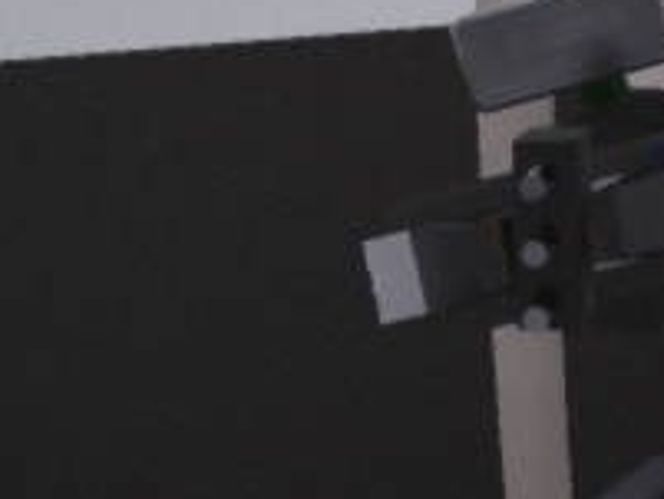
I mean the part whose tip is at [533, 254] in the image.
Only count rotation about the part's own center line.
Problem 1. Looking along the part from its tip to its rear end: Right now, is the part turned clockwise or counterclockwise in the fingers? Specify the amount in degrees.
clockwise, 14°

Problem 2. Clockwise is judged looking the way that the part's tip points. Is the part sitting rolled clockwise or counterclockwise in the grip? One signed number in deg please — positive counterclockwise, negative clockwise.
14
